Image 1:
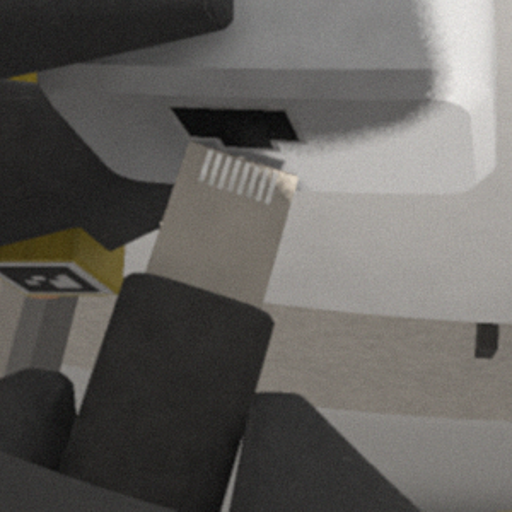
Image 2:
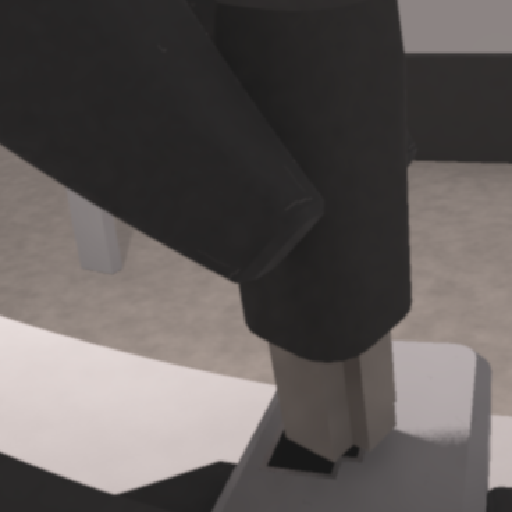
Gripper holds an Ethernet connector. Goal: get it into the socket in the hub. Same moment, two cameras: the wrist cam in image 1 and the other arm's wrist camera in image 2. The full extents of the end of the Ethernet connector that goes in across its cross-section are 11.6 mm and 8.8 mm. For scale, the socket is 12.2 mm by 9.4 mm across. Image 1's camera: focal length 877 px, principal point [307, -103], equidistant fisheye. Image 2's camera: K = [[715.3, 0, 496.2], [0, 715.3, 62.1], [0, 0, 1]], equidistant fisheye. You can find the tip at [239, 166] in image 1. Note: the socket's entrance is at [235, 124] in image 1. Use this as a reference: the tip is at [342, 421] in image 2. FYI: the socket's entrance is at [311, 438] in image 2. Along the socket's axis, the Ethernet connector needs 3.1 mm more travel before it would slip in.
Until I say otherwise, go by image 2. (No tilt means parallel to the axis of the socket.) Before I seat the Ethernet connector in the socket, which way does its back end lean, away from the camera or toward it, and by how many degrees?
Toward the camera, by 7.1 degrees.
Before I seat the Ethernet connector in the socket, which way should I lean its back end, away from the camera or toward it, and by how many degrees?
Away from the camera, by 7.1 degrees.
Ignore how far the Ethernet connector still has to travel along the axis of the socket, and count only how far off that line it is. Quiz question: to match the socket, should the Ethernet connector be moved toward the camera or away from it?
Away from it
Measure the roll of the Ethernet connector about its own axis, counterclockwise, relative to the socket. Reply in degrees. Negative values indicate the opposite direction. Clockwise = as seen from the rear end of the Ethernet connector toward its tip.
-25.7
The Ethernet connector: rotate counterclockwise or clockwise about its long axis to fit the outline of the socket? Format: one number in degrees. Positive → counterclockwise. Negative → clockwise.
25.7
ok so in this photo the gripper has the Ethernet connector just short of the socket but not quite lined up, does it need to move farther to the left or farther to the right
farther to the left
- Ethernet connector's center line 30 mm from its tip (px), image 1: [154, 441]
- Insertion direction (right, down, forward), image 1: [0.12, -0.76, 0.64]
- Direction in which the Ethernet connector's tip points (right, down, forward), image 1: [0.24, -0.76, 0.60]
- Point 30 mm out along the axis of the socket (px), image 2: [287, 192]
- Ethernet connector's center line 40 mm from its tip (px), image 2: [309, 72]
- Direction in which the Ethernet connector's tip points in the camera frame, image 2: [-0.02, 0.96, 0.26]
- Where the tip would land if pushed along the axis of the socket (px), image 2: [344, 442]
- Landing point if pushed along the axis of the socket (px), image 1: [244, 140]
